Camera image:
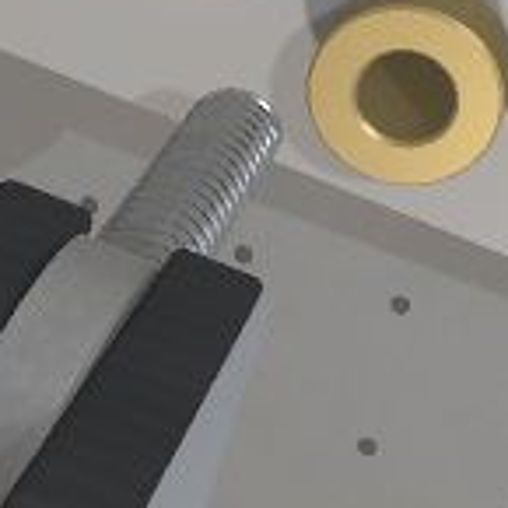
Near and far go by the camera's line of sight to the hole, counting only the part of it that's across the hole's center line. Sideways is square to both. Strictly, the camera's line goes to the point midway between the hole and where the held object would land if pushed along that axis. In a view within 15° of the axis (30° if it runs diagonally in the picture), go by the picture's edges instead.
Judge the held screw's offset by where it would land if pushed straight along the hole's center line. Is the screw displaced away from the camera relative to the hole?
Yes
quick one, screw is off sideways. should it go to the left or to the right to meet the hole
to the right
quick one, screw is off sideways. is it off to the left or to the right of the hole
to the left
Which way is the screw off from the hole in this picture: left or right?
left
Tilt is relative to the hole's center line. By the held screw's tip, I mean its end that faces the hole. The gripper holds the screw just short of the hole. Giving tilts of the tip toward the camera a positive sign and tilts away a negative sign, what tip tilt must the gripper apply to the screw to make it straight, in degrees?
-3°
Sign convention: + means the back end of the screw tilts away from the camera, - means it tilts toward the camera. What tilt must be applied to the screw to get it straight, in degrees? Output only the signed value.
-3
